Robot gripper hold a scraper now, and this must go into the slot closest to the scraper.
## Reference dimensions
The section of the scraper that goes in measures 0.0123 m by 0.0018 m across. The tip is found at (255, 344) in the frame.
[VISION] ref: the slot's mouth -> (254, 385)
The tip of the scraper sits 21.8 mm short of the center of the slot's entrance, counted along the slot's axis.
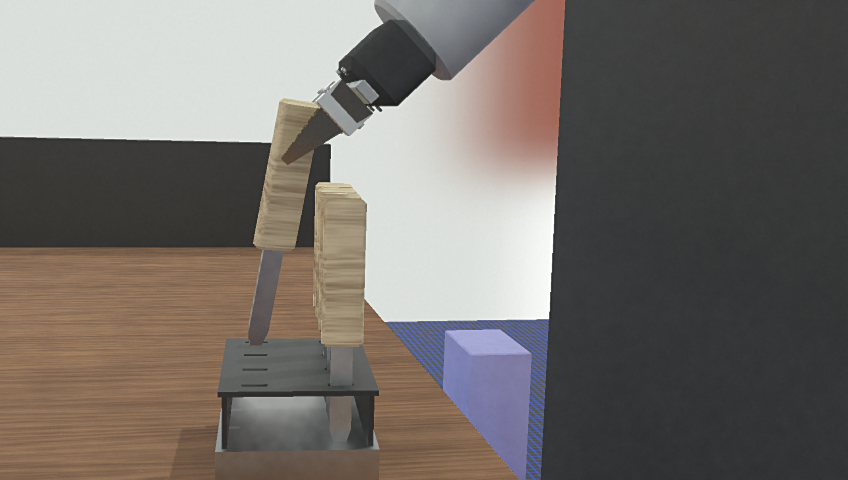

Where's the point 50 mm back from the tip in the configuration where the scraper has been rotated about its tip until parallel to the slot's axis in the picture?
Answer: (256, 256)

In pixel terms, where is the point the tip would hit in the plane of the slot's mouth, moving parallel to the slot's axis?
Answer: (254, 383)

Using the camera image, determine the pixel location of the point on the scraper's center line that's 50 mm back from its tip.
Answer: (271, 259)

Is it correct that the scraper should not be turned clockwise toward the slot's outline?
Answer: No

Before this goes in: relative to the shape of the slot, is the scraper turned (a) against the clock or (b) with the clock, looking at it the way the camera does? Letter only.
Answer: a

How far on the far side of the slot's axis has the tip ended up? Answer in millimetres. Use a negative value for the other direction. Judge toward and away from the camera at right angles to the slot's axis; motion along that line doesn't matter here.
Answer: 4.6

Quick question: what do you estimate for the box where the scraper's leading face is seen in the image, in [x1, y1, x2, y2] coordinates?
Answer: [249, 344, 261, 345]

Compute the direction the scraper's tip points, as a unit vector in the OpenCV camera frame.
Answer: [-0.21, 0.96, 0.19]

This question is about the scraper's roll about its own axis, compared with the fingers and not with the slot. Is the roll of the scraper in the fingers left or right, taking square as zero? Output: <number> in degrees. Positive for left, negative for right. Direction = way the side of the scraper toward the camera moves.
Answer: -26

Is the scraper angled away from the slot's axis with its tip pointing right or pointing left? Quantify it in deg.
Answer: Left, 9 deg

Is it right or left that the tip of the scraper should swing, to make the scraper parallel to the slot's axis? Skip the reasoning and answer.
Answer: Right

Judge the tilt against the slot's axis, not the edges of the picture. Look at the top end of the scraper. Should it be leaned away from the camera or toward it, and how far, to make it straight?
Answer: Away from the camera, 5 degrees

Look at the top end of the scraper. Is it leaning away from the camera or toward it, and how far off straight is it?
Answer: Toward the camera, 5 degrees
